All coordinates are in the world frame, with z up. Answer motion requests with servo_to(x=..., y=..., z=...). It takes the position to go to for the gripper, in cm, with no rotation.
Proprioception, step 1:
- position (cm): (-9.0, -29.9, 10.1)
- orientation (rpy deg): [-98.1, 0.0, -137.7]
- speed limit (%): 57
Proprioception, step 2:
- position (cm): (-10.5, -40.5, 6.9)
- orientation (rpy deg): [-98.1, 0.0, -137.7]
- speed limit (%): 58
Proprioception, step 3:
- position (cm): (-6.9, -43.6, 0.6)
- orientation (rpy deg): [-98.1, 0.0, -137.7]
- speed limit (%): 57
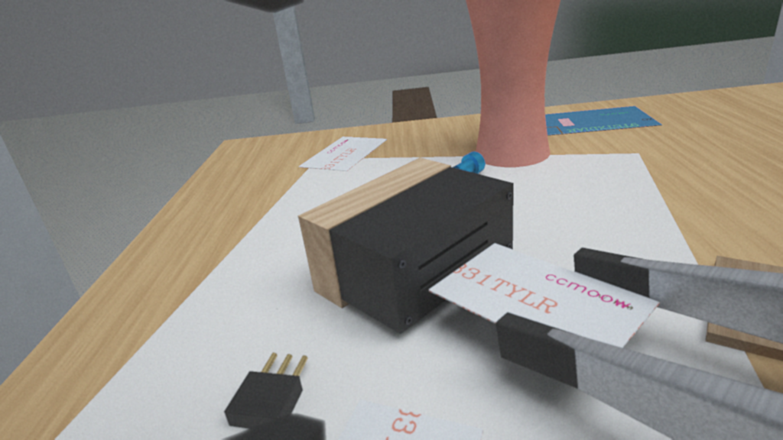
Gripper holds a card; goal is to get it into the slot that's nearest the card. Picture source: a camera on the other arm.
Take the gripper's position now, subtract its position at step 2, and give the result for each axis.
(3.6, -3.1, -6.3)
